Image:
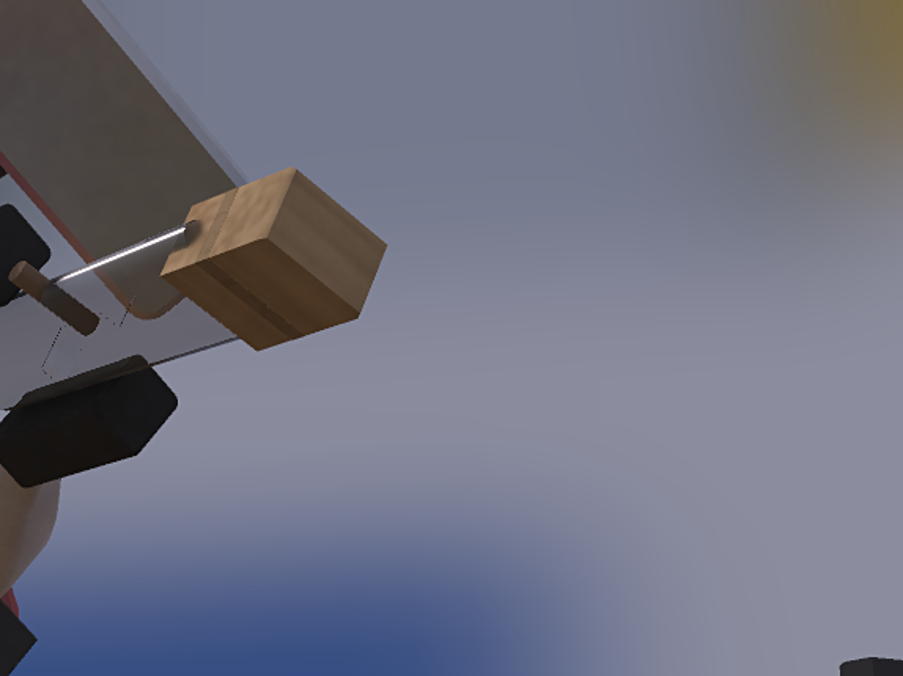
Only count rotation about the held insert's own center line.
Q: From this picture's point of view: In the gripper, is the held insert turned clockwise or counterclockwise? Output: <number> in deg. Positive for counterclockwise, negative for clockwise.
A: 15
